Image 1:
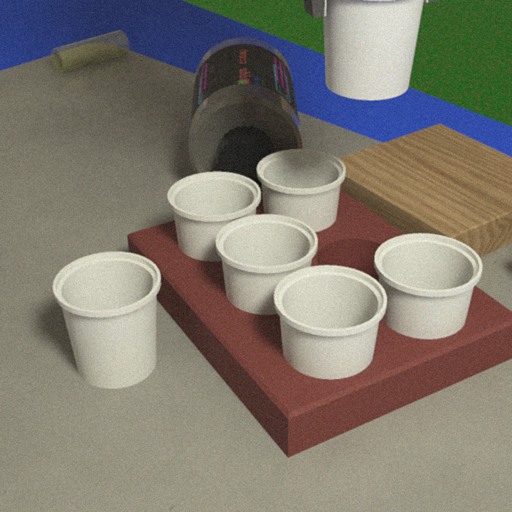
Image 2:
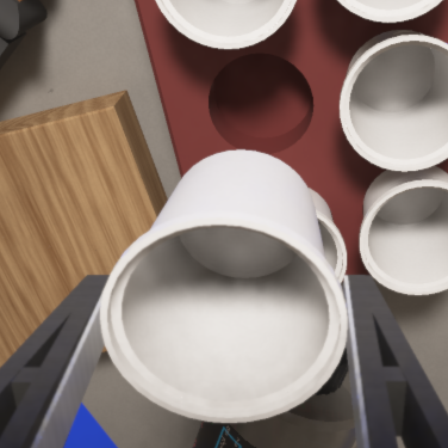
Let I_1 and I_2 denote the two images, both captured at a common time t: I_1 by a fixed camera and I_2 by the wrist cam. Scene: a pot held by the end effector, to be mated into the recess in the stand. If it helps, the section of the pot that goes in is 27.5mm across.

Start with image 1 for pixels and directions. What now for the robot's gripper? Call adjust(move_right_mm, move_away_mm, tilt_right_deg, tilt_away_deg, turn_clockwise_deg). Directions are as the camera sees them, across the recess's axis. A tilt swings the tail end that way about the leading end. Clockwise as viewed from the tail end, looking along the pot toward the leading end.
adjust(-0.1, 0.2, 0, 0, 0)
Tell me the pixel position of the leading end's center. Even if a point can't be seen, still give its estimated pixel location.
(366, 83)
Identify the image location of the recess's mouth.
(356, 259)
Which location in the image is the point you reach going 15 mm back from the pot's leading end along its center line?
(369, 40)
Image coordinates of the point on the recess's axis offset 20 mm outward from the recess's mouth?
(358, 213)
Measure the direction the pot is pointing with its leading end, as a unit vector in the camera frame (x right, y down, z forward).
[0.00, 0.84, 0.55]
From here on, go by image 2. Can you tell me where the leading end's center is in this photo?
(243, 217)
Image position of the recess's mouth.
(261, 105)
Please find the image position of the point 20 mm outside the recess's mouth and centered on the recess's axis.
(257, 129)
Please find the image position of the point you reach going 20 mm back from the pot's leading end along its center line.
(233, 272)
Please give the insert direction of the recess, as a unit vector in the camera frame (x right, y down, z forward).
[-0.02, -0.43, 0.90]
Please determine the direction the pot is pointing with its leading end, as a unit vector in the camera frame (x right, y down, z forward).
[-0.01, -0.42, 0.91]
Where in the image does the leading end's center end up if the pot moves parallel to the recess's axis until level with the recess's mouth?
(261, 104)
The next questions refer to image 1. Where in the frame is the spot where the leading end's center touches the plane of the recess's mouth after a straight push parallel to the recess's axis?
(356, 259)
